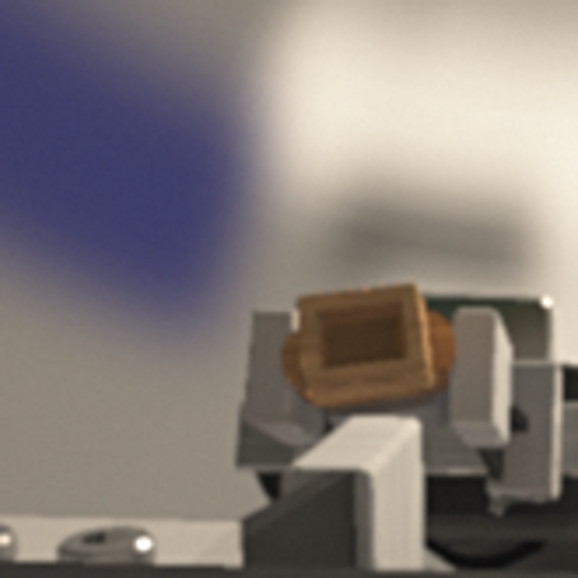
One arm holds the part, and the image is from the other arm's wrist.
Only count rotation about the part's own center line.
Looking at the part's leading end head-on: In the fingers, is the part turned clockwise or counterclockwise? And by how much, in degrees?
10° counterclockwise
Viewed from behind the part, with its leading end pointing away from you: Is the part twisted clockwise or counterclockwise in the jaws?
Clockwise
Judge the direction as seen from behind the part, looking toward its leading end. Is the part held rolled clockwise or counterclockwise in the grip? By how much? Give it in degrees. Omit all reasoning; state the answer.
10° clockwise
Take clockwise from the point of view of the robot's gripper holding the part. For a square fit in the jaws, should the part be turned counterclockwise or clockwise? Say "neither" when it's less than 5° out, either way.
Counterclockwise
